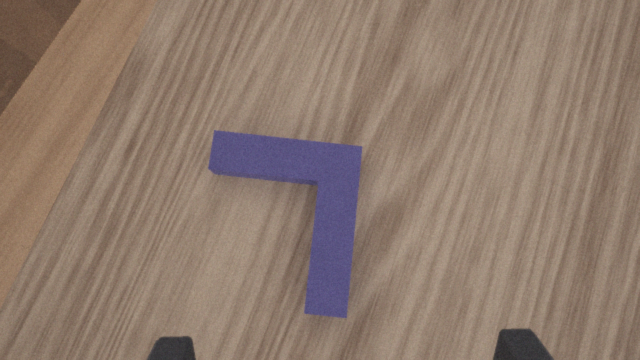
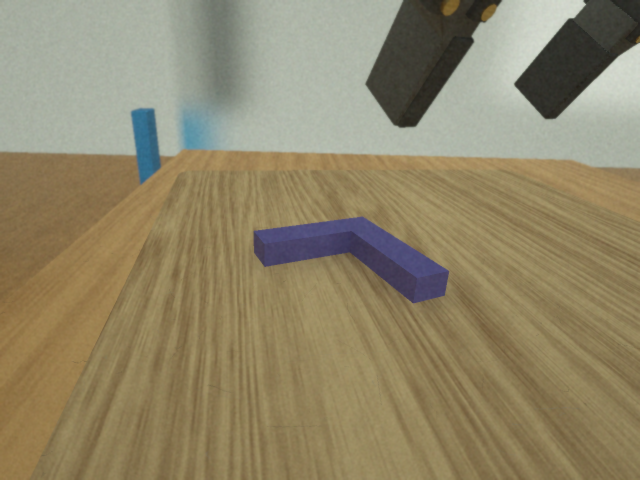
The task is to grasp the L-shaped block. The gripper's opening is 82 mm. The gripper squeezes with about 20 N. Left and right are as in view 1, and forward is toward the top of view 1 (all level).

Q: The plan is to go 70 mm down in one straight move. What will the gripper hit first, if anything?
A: Nothing
